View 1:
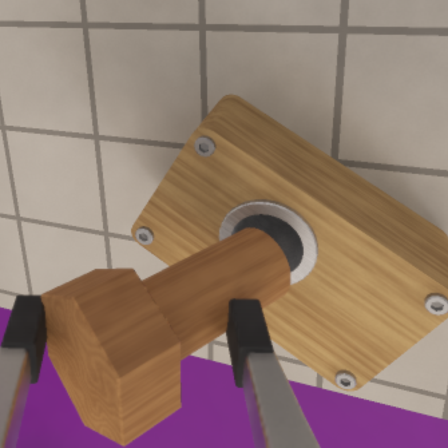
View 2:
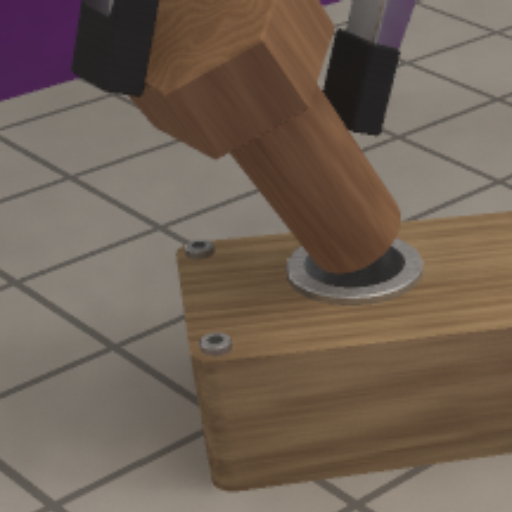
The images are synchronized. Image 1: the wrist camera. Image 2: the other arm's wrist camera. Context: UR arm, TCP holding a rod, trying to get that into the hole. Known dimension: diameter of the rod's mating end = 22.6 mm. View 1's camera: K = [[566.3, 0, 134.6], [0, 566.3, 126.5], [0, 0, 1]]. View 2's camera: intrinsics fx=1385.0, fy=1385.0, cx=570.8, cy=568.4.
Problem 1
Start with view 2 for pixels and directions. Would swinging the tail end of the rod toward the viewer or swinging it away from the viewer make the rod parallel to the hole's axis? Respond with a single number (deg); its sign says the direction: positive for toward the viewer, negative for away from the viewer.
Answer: -20

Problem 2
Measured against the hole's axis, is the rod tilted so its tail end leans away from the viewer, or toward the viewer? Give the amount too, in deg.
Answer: 20° toward

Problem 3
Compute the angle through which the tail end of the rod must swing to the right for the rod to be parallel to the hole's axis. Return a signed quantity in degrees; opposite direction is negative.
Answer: 24

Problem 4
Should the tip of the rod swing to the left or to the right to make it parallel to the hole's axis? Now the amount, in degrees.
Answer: 24° left
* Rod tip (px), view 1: (261, 262)
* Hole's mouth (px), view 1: (266, 246)
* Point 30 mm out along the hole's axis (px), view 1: (244, 306)
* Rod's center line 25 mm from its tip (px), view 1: (200, 297)
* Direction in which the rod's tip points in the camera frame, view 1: [0.80, -0.26, 0.54]
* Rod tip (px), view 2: (355, 232)
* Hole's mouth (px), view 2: (354, 262)
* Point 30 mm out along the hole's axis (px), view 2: (345, 136)
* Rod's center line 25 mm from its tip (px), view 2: (300, 156)
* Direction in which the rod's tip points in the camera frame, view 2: [0.32, 0.43, 0.84]
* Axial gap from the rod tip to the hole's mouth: 8 mm
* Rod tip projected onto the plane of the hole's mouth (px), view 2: (357, 264)
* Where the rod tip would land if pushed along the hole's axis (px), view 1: (266, 248)

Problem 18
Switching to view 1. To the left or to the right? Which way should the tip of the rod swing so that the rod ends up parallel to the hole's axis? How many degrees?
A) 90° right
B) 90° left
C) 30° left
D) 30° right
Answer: C

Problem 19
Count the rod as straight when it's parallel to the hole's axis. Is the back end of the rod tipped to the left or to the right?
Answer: left
